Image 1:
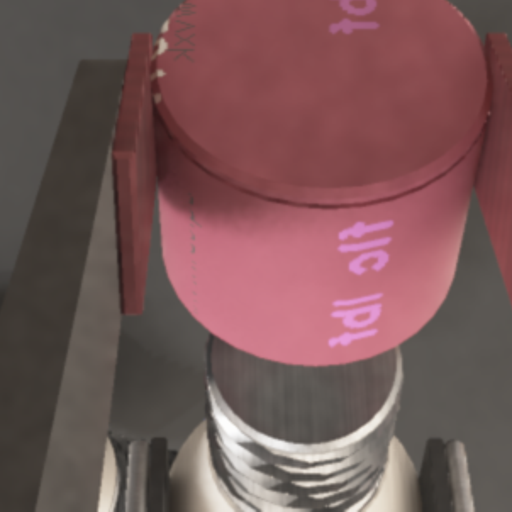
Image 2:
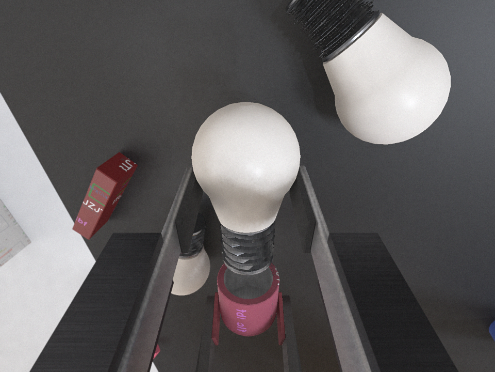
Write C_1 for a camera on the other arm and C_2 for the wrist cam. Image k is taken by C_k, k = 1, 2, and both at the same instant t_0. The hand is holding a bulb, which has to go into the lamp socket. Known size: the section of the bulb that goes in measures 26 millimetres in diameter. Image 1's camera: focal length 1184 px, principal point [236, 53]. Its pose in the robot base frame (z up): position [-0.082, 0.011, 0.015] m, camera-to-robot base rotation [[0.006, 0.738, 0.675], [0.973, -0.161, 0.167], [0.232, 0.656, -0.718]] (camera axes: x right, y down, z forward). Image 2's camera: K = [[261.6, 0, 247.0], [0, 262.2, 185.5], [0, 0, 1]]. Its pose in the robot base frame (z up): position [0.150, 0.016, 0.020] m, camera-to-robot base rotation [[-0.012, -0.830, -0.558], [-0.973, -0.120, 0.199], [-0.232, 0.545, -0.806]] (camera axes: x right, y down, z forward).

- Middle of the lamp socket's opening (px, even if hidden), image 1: [308, 238]
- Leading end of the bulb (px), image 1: [303, 356]
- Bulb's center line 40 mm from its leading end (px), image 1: [295, 487]
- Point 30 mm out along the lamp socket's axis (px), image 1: [299, 373]
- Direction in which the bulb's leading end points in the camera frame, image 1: [-0.01, -0.68, -0.73]
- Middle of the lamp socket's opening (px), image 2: [248, 276]
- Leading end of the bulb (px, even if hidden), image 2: [247, 256]
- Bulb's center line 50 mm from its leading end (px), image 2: [246, 165]
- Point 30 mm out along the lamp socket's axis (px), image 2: [248, 236]
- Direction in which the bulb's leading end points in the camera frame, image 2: [0.02, 0.87, 0.49]
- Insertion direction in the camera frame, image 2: [0.01, 0.84, 0.54]
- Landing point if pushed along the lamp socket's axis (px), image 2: [248, 282]
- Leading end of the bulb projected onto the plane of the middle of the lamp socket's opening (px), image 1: [310, 262]
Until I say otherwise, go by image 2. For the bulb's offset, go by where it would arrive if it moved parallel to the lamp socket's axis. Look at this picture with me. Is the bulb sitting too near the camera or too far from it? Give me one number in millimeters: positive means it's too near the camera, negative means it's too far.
+3.5 mm
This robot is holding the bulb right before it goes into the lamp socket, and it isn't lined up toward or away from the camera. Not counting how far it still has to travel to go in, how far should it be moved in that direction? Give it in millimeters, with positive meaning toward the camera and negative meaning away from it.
-3.5 mm
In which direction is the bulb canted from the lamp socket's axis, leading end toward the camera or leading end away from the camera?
Toward
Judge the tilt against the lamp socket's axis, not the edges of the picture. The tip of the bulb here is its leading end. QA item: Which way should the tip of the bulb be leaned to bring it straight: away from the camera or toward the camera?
The tip should be leaned 3° away from the camera.
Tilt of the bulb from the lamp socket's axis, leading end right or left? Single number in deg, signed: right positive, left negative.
1
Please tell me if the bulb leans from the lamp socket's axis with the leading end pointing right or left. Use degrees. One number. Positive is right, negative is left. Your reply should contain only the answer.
1
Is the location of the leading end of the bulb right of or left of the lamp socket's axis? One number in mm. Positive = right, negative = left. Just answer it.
-0.1
